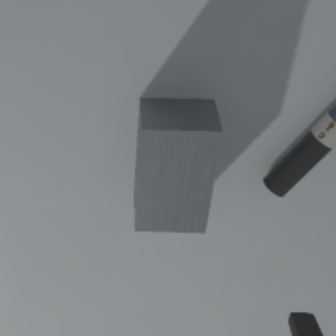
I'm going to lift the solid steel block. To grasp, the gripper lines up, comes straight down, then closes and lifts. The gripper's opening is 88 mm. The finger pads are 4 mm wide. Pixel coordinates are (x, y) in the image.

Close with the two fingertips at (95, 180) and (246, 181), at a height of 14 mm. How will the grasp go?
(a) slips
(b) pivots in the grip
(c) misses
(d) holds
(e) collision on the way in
d
